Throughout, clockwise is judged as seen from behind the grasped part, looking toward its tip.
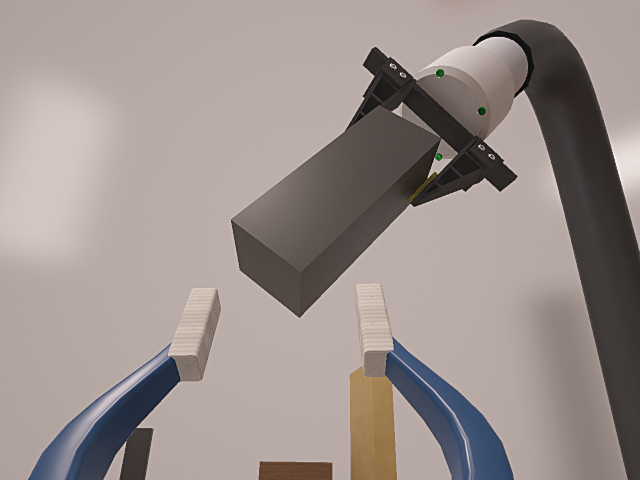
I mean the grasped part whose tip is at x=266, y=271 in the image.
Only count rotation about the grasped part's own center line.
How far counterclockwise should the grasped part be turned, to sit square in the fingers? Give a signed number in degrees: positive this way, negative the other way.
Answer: +18
